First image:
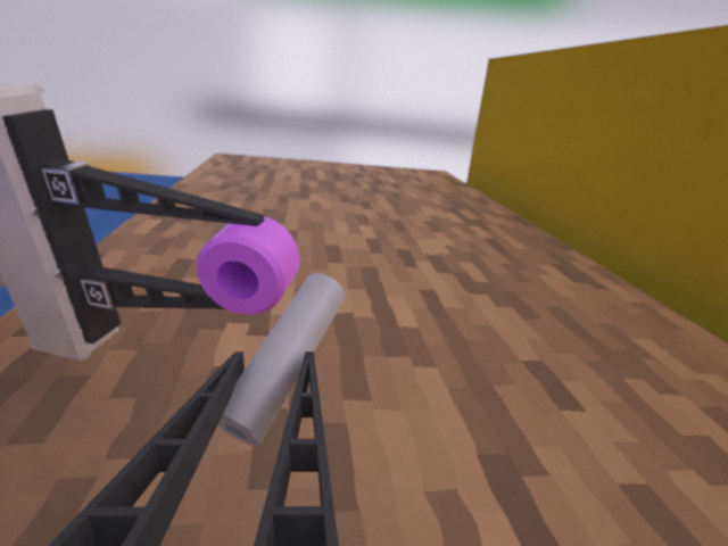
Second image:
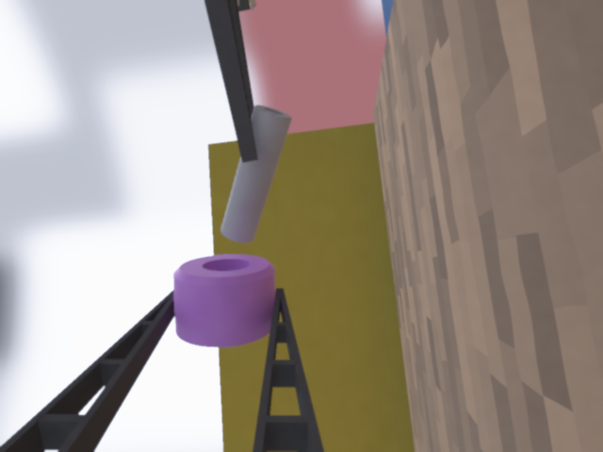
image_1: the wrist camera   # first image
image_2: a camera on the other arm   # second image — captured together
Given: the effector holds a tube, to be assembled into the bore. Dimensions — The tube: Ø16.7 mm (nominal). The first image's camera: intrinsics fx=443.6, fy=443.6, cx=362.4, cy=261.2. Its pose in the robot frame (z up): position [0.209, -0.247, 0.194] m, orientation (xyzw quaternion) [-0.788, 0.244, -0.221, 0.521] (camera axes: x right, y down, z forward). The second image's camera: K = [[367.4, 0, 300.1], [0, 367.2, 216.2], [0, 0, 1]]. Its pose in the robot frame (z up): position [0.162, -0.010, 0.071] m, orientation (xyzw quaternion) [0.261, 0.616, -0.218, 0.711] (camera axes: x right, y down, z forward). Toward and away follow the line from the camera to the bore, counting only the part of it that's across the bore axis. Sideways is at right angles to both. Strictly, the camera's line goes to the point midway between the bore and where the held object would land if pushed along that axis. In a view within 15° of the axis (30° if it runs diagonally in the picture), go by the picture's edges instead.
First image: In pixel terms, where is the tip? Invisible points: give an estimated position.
(325, 288)
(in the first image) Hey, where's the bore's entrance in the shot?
(237, 280)
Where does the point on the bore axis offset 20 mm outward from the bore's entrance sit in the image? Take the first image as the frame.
(215, 306)
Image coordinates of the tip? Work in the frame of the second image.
(237, 233)
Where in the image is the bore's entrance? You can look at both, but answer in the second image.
(226, 264)
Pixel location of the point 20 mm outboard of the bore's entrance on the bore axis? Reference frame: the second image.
(225, 213)
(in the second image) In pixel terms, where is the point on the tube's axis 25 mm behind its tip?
(251, 187)
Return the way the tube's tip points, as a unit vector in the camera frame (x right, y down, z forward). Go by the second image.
[-0.32, 0.87, 0.37]
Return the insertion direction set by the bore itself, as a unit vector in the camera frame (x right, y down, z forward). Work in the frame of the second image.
[0.00, 0.99, 0.13]
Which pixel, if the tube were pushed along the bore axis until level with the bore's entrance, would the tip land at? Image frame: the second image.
(237, 243)
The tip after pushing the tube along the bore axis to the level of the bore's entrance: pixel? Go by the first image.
(328, 282)
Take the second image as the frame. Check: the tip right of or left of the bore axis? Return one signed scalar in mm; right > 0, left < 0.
5.0
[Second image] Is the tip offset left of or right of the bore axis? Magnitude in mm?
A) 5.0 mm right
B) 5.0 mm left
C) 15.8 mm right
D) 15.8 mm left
A
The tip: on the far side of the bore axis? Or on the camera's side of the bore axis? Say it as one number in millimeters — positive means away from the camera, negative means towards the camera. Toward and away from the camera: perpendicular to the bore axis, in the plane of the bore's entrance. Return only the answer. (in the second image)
38.8
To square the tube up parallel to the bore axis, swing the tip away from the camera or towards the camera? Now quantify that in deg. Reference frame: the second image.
19° towards
